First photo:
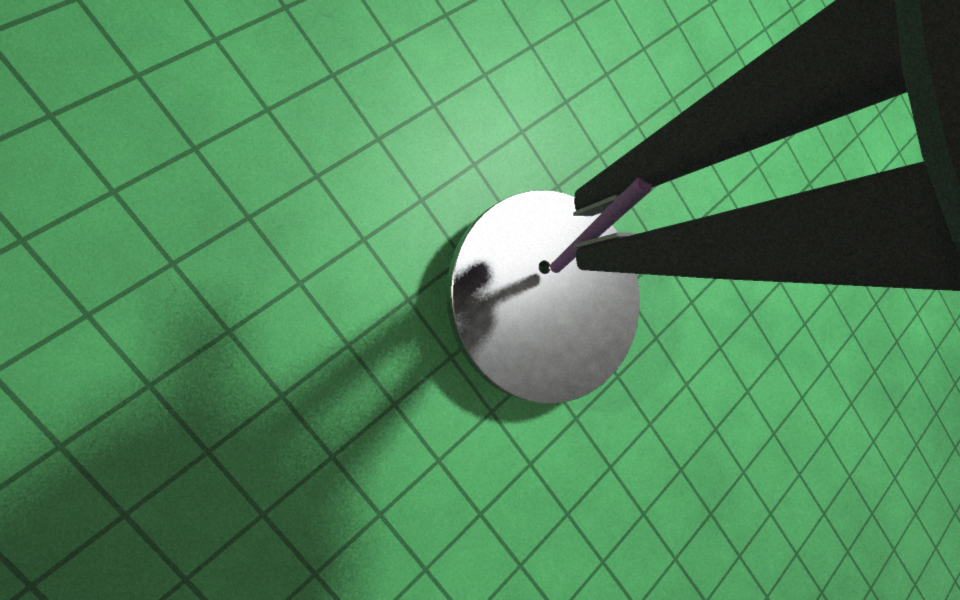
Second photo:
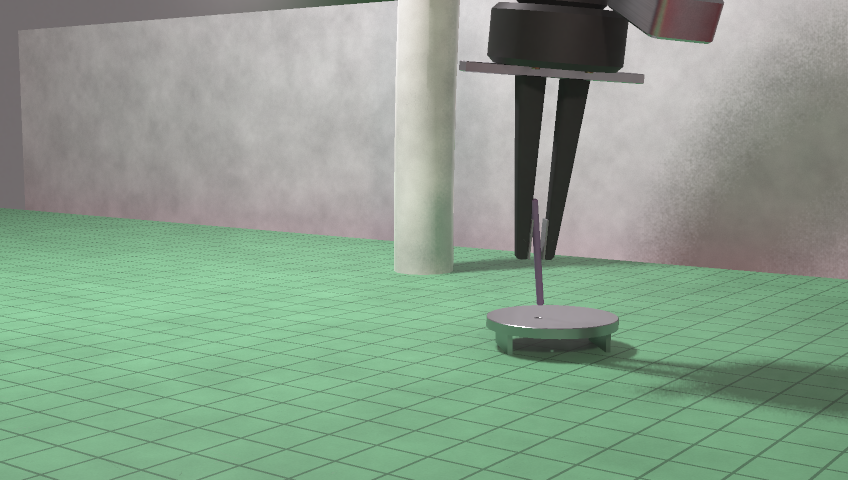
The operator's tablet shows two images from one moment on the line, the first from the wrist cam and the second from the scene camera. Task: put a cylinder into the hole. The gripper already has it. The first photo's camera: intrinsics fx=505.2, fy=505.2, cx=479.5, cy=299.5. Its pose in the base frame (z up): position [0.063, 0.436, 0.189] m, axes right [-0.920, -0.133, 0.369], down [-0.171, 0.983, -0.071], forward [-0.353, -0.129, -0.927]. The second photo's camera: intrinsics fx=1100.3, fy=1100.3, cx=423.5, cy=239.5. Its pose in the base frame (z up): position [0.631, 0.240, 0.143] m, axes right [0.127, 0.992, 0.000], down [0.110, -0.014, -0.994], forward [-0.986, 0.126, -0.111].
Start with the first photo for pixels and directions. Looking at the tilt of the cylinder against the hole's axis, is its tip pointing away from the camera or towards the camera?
away
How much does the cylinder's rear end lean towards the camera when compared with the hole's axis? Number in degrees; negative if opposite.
9
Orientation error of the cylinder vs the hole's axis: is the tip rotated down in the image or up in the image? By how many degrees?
down, 12 degrees
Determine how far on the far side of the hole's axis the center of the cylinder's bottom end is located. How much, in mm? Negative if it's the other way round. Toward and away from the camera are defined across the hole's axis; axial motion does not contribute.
-0.5
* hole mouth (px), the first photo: (544,267)
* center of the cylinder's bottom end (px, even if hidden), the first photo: (555,267)
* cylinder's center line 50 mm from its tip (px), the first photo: (611,214)
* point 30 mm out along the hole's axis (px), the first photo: (589,255)
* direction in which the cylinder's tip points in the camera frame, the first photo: [-0.16, 0.23, 0.96]
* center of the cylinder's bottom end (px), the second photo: (540,304)
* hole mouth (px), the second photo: (538,317)
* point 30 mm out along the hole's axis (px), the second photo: (538,269)
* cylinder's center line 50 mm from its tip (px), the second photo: (535,228)
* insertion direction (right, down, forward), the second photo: [0.00, 0.99, 0.11]
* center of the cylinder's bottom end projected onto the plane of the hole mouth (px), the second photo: (540,317)
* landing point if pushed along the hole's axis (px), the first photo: (544,270)
